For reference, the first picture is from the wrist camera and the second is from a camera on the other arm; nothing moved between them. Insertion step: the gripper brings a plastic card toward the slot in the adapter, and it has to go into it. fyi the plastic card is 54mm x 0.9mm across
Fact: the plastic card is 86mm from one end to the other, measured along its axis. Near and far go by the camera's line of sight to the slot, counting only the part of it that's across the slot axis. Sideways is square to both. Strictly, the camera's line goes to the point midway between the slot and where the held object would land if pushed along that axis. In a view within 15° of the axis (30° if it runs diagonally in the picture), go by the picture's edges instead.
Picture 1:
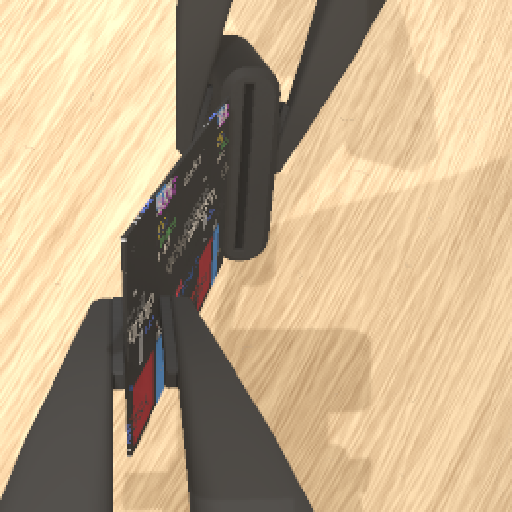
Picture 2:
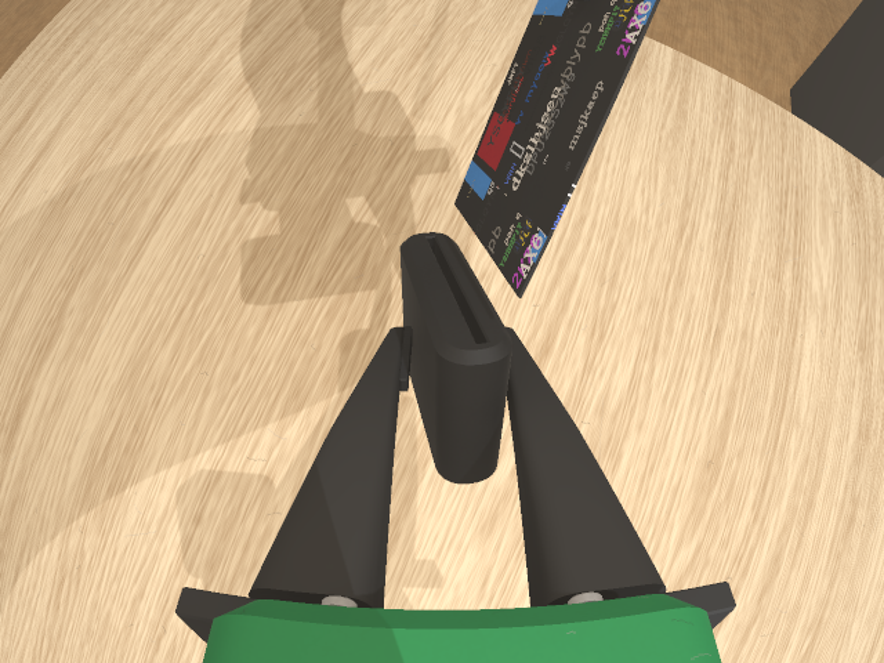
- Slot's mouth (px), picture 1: x=244, y=171
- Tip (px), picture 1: x=225, y=183
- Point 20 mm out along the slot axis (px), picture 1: x=256, y=200
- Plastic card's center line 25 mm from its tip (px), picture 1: x=204, y=221
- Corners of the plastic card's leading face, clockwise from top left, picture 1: x=226, y=100, x=230, y=100, x=222, y=259, x=219, y=258
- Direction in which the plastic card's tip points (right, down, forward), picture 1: [0.35, -0.54, 0.76]
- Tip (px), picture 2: x=481, y=243
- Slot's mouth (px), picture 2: x=451, y=280
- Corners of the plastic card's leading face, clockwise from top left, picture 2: x=455, y=206, x=457, y=206, x=518, y=295, x=515, y=294
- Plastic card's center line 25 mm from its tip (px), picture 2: x=520, y=154
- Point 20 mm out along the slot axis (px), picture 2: x=453, y=210
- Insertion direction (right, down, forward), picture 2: [0.00, 0.81, 0.59]
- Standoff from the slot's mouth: 0.0105 m
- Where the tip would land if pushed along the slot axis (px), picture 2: x=480, y=278
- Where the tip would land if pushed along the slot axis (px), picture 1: x=220, y=169
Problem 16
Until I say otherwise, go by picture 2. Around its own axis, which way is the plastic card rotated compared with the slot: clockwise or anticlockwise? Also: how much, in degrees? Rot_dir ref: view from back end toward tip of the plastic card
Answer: 0.5° anticlockwise
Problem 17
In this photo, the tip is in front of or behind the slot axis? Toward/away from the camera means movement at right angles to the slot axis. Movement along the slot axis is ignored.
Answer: Behind
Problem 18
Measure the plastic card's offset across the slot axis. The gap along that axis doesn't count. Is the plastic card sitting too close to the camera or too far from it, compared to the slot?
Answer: Too far
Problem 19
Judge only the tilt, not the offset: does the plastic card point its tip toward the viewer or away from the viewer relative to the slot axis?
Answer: Toward
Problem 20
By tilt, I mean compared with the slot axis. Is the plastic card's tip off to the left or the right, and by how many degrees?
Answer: The left, 19.7°
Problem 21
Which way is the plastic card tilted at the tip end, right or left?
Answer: Left
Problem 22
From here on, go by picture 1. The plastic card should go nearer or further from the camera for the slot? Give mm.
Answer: Further, 3.4 mm.
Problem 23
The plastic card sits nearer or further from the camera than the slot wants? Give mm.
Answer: Nearer, 3.4 mm.
